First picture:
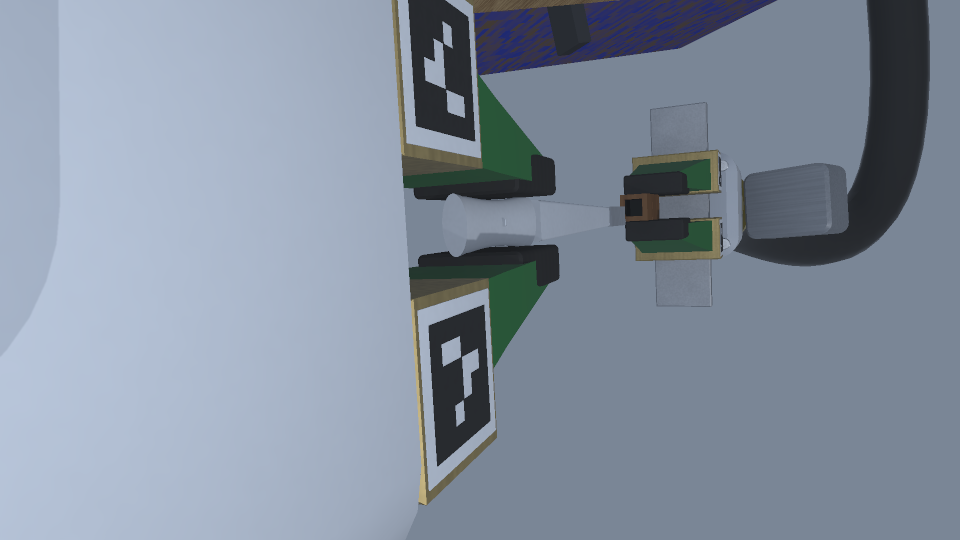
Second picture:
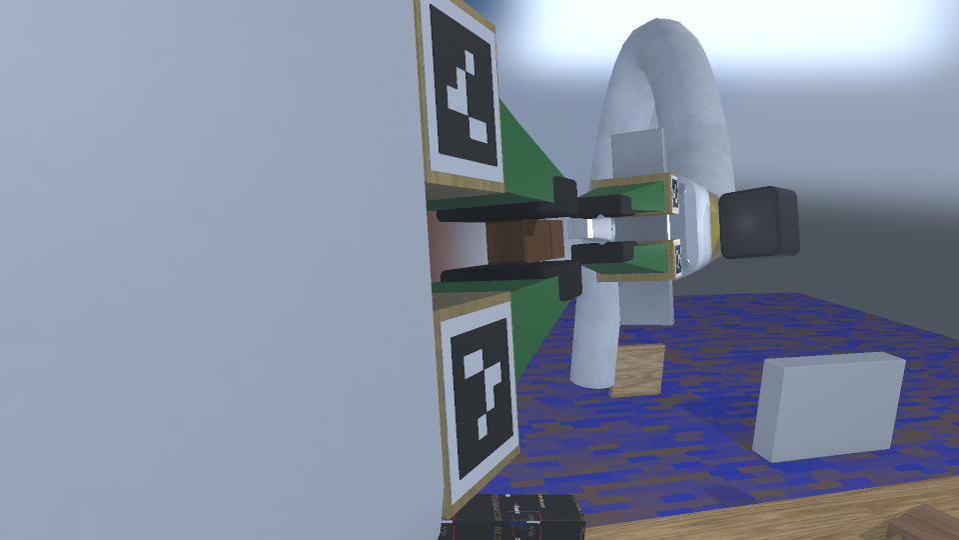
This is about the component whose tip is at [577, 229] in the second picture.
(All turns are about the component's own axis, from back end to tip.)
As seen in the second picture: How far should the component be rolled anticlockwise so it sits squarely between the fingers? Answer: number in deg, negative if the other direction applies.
0
